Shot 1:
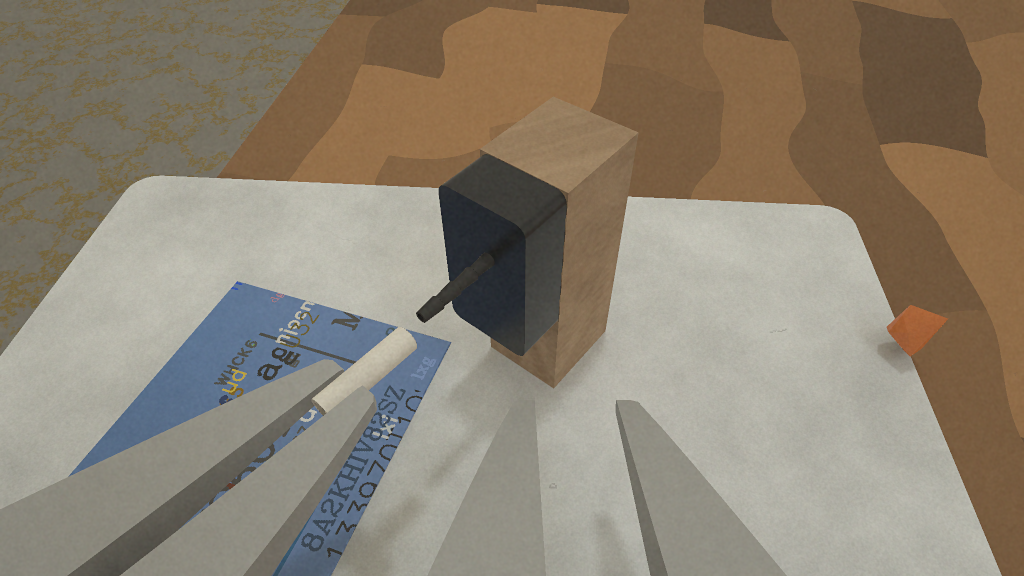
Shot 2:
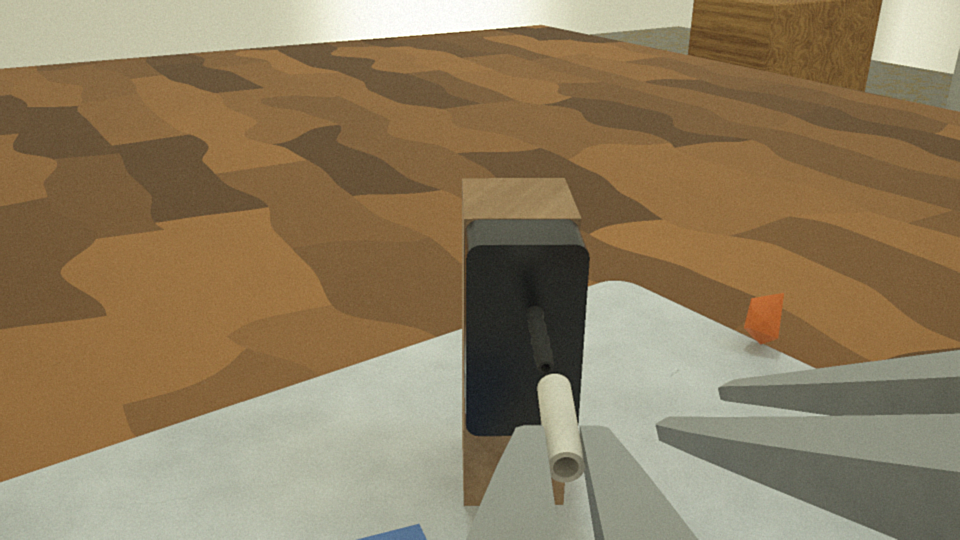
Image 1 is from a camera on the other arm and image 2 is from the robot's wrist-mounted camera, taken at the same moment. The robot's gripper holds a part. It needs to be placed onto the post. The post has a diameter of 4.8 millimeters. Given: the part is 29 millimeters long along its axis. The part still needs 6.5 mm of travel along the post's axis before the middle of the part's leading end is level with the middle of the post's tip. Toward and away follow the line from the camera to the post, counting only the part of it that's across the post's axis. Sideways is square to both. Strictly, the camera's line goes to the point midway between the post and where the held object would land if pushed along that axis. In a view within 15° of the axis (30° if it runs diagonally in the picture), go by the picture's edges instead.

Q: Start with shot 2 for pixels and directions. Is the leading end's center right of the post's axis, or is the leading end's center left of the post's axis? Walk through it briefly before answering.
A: Leading end at (553, 387), post at (545, 368)
Gap along the axis ≈ 6.5 mm
Pushed straight on, it lands at (550, 373)
Its miss has a component of 3.9 px right
Scale that way ≈ 4.16 px/mm
Offset = 3.9 / 4.16 = 0.9 mm
So: right
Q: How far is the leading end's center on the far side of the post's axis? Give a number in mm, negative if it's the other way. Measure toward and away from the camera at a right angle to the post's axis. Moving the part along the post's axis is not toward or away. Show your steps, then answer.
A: Shot 2: leading end at (553, 387), post at (545, 368)
Shot 1: leading end at (408, 337), post at (420, 317)
Let g be the gap along the axis, d the offset away from shot 2's camera, and s the offset to the right in shot 2
s ≈ 0.9 mm
In shot 2 it looks 4.7 mm out along the axis: 0.52 g + 0.86 d = 4.7
In shot 1 it looks 6.2 mm out along the axis: 0.92 g + 0.27 d - 0.28 s = 6.2
Solving: g = 6.6 mm, d = 1.5 mm
So: 1.5
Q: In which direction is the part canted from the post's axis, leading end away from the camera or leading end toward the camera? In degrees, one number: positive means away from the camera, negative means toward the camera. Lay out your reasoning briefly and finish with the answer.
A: Leading end at (553, 387)
20 mm back along its center line: (561, 439)
If it were straight, that would be at (564, 437)
The difference has a component of 1.4 px away from the camera
At about 3.9 px/mm, that's 1.4 / 3.9 = 0.4 mm
Its back end leans asin(0.4 / 20) = 1° that way, so its leading end points toward the camera
So: -1
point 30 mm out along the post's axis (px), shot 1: (336, 389)
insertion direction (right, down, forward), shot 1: [0.63, -0.58, 0.51]
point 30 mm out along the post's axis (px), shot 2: (561, 441)
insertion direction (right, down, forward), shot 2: [-0.03, -0.41, 0.91]
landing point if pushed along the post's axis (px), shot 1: (424, 322)
